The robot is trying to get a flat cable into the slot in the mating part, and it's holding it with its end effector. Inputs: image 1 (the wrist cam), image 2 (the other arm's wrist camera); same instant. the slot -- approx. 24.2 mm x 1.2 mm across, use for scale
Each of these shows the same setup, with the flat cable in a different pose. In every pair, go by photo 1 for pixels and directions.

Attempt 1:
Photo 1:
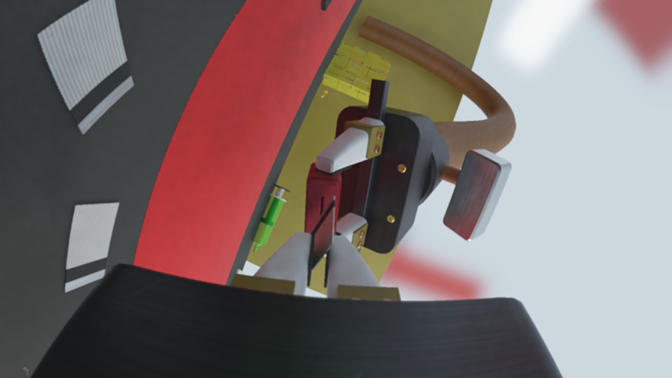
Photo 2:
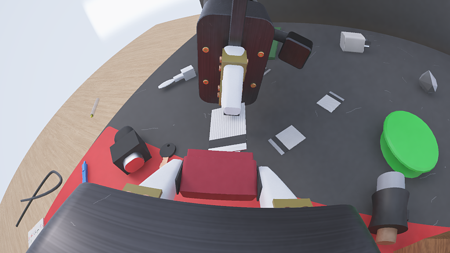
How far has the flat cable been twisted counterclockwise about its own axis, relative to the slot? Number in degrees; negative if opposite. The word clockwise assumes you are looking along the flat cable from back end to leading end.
-26

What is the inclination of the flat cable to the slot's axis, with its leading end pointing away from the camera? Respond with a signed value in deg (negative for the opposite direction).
0

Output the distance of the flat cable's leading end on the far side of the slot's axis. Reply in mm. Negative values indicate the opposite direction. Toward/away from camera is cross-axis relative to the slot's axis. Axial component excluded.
-3.6
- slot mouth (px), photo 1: [320, 220]
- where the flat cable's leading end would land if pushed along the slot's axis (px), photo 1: [321, 213]

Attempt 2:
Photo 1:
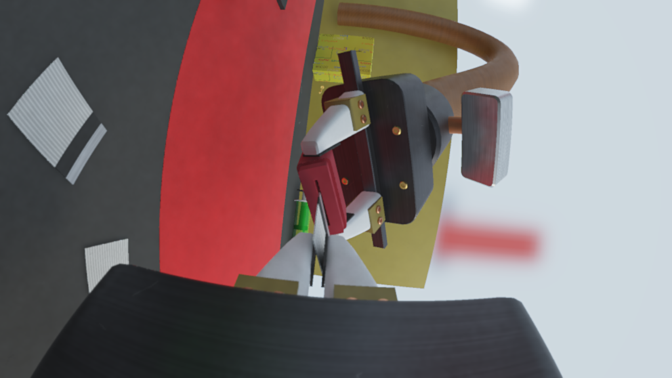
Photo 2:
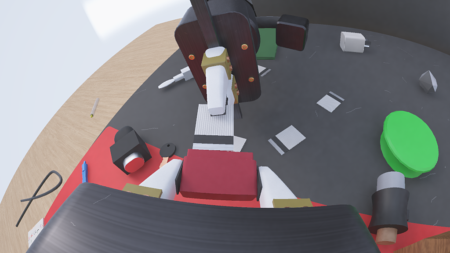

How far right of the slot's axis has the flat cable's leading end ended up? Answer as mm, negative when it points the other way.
1.4

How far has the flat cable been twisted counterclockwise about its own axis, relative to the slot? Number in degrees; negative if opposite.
-3

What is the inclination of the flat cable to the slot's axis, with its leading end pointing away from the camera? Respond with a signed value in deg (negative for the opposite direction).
0

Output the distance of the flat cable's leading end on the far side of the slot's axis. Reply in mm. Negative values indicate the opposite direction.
4.1
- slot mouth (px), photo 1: [322, 203]
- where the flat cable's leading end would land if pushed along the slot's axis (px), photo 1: [324, 211]

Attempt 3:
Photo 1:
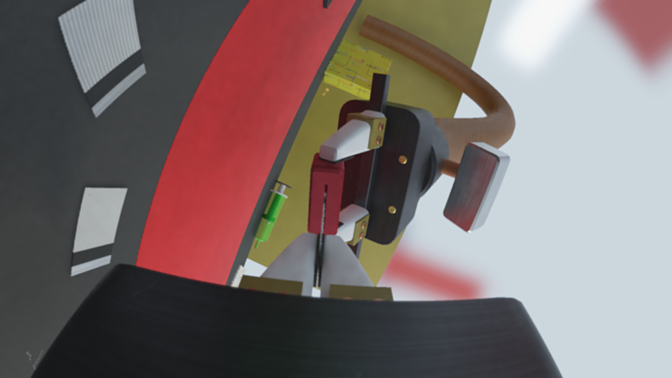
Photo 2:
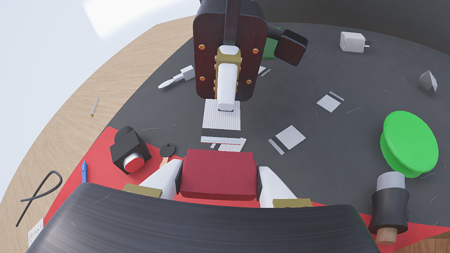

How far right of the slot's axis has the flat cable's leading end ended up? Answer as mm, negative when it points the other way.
0.0

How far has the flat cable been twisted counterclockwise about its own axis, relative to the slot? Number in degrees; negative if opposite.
0

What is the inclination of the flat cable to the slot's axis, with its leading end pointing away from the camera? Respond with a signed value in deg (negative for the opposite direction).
0

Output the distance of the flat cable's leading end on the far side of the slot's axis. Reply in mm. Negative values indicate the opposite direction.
0.0
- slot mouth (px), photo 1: [324, 207]
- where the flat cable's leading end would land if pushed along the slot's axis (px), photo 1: [324, 207]
